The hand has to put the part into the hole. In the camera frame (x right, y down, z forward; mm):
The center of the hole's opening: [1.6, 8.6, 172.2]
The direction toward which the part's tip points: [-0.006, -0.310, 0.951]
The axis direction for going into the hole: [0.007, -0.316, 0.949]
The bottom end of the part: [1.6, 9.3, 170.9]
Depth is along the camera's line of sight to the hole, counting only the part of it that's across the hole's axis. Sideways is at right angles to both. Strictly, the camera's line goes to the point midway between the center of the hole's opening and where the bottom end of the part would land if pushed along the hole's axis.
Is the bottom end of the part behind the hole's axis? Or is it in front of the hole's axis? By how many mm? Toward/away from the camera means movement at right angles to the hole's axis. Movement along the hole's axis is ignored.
0.3 mm behind
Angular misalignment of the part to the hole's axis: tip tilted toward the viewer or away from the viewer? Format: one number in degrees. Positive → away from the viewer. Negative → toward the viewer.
0
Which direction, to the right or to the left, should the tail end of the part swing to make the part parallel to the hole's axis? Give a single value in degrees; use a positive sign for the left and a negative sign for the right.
1
